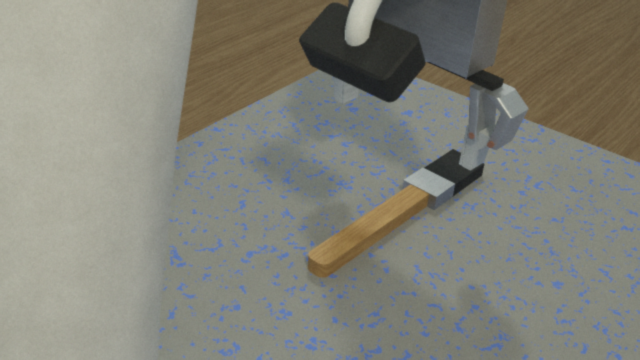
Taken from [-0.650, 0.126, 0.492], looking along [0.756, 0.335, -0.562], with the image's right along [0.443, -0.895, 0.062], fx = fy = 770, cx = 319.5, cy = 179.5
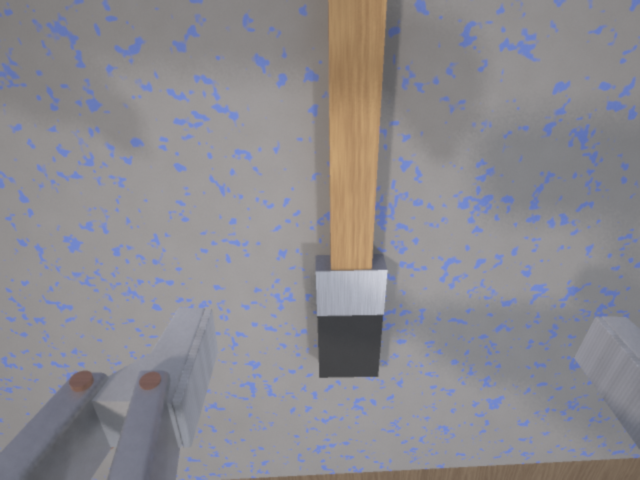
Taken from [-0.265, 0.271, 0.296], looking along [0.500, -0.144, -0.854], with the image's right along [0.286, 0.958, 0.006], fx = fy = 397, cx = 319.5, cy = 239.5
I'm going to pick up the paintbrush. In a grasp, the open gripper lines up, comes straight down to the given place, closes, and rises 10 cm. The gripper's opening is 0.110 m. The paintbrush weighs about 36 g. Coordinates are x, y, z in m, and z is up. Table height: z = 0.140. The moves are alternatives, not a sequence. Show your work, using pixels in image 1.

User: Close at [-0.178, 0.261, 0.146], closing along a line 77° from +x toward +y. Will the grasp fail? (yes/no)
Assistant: Open fingertips: [348, 176] and [466, 234]
Their height above the table: 0.006 m
Way in: clear.
The fingers overlap it by 0.006 m from their tips.
Width at the pads: 0.018 m
Once gripped, the pads press on it head-on.
Weight: about 36 g
Center of mass: [408, 202], 0.003 m horizontally from the middle of where it's gripped
The pads can hold that.
Answer: no

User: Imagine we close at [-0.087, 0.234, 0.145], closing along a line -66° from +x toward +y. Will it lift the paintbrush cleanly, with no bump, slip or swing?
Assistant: Open fingertips: [408, 156] and [537, 166]
Their height above the table: 0.005 m
Way in: clear.
The fingers overlap it by 0.007 m from their tips.
They only catch its edge, so the first finger pushes it aside.
Answer: No.
